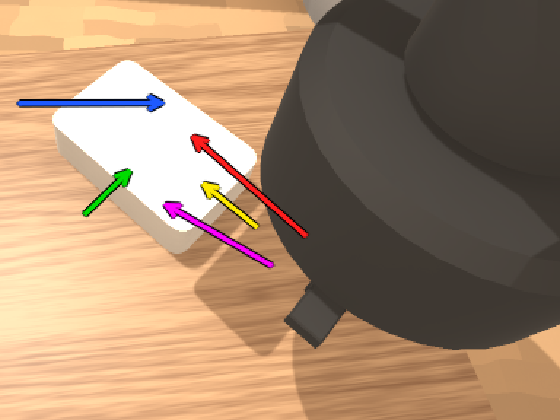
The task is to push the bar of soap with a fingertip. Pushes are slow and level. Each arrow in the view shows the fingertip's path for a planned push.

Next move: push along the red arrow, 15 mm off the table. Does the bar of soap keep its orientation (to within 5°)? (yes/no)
no
